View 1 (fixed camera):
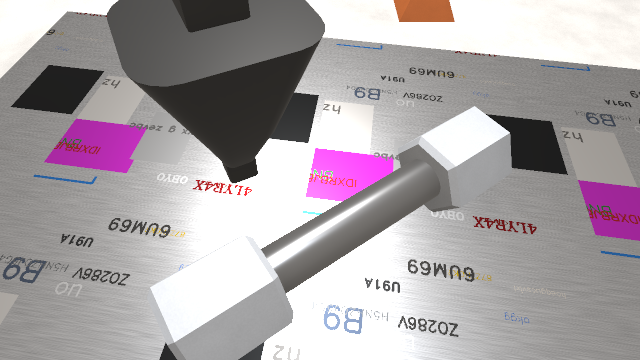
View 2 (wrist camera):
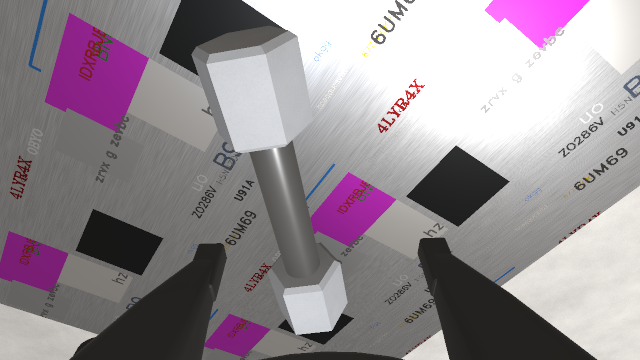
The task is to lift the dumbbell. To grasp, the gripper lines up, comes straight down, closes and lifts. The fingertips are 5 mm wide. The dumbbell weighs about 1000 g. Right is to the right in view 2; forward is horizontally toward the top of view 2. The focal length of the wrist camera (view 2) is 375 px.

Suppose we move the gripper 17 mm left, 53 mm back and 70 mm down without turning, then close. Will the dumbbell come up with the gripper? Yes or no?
No

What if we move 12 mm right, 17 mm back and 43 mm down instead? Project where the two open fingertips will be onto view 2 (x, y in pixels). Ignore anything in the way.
[276, 209] and [416, 205]

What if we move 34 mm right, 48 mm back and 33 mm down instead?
[325, 272] and [458, 269]

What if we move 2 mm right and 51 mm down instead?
[254, 166] and [396, 162]

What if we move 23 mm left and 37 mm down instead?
[185, 186] and [339, 182]
